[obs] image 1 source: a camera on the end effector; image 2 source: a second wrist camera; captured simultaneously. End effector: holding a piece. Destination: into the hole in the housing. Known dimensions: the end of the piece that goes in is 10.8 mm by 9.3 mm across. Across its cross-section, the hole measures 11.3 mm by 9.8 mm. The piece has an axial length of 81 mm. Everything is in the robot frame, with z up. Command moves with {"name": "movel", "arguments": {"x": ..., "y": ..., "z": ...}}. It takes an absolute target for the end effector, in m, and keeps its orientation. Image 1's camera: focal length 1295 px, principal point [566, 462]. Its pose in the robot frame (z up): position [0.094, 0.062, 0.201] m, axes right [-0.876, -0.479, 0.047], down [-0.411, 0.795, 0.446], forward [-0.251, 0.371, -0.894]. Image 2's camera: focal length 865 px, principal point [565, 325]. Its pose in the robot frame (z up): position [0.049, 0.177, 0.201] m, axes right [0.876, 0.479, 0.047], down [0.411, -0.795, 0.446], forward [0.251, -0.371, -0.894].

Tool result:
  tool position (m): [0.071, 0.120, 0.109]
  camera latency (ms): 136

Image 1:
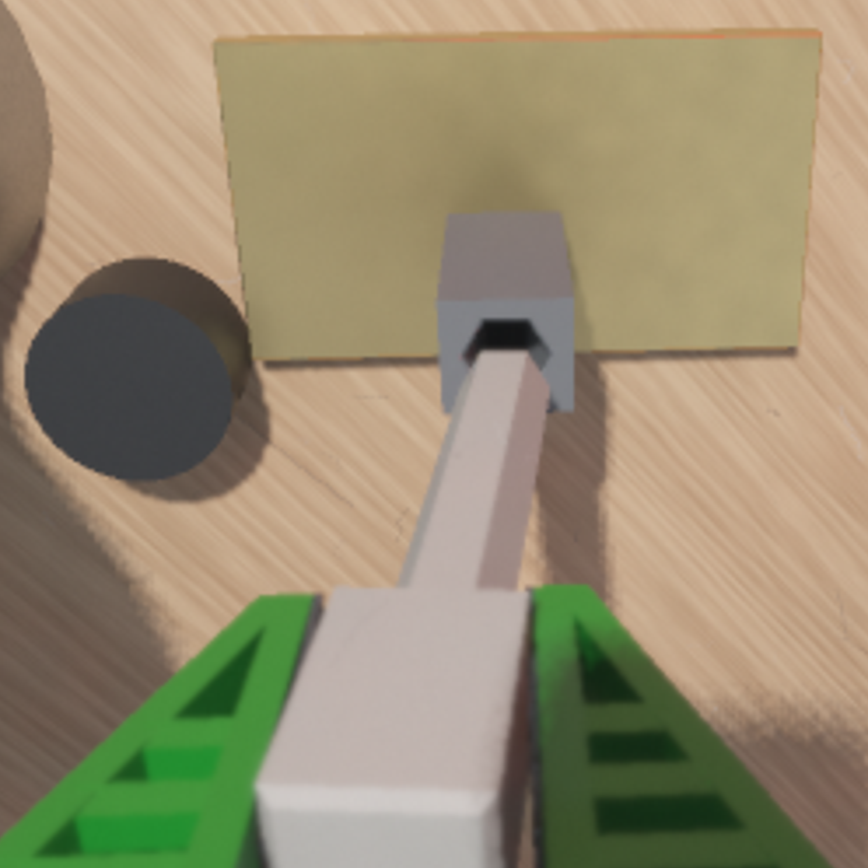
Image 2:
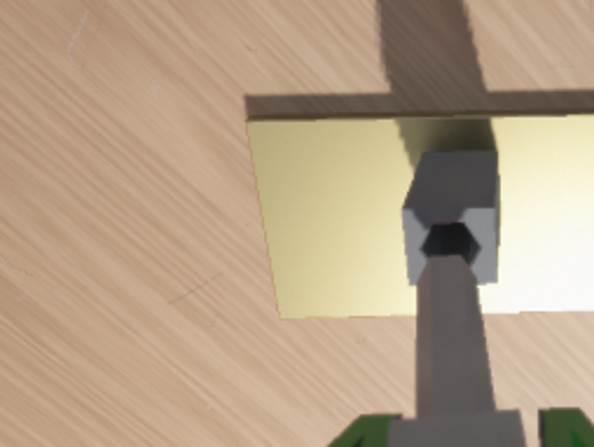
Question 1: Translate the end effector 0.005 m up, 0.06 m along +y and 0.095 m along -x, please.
{"name": "movel", "arguments": {"x": -0.024, "y": 0.180, "z": 0.114}}
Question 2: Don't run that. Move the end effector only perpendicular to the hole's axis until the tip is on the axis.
{"name": "movel", "arguments": {"x": 0.070, "y": 0.121, "z": 0.109}}
